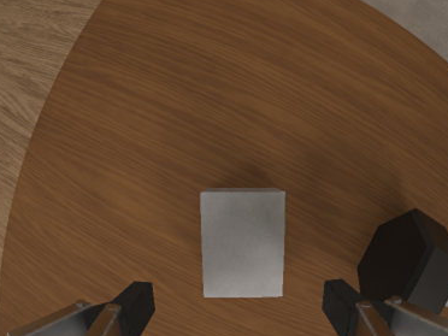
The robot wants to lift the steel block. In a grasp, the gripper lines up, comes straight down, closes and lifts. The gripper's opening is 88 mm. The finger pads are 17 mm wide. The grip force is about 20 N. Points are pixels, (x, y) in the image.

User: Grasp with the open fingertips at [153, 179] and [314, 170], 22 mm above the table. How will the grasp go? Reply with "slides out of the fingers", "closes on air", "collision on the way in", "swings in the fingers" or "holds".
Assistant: slides out of the fingers
